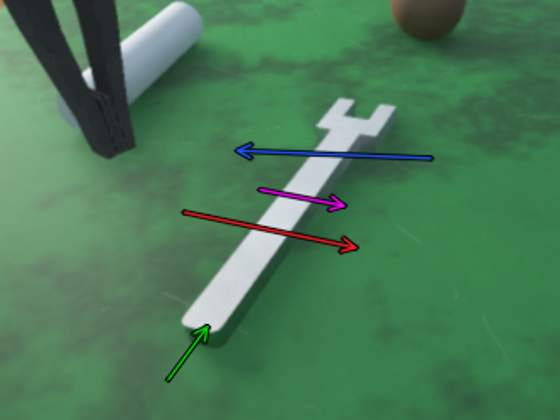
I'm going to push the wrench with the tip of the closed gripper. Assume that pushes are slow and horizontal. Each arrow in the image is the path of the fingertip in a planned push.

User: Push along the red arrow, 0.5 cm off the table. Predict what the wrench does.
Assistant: It slides, and turns counterclockwise by about 30° (seen from above).
